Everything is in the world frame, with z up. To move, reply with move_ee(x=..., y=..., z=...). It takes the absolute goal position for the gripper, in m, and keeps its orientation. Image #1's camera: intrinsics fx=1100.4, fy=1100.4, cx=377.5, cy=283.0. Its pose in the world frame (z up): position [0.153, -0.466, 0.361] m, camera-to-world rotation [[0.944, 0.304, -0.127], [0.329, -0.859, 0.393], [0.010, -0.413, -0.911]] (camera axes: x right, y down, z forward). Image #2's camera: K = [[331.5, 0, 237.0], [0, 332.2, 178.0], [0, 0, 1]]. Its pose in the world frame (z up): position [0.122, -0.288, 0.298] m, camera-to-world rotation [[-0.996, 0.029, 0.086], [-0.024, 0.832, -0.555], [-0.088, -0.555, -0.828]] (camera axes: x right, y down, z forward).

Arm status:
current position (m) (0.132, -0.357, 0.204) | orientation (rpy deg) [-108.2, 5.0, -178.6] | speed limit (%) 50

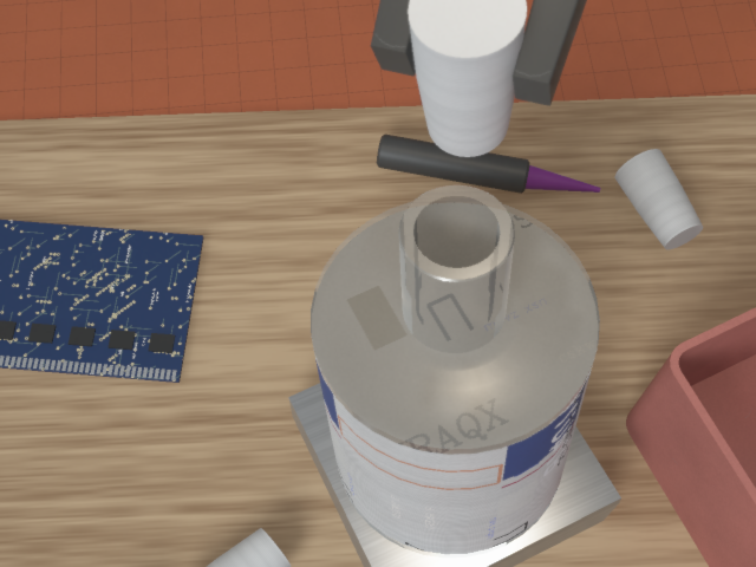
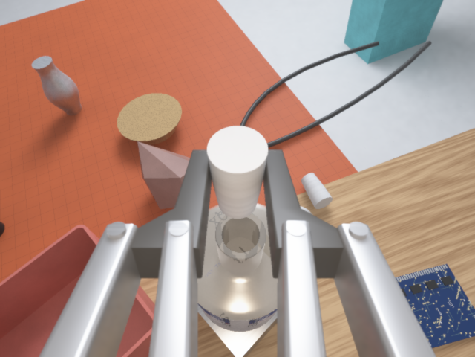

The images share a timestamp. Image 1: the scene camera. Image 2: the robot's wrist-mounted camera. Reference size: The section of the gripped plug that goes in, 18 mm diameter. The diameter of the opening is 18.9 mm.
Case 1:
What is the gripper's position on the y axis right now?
-0.357
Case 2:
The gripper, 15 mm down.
move_ee(x=0.132, y=-0.357, z=0.189)
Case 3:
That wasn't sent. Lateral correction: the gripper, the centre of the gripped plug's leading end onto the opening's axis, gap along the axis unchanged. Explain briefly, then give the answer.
Now at (0.132, -0.357, 0.204)
Move by (-0.001, 0.000, 0.000)
x: 0.132 - 0.001 = 0.131
y: -0.357 + 0.000 = -0.357
z: 0.204 + 0.000 = 0.204
Final answer: move_ee(x=0.131, y=-0.357, z=0.204)
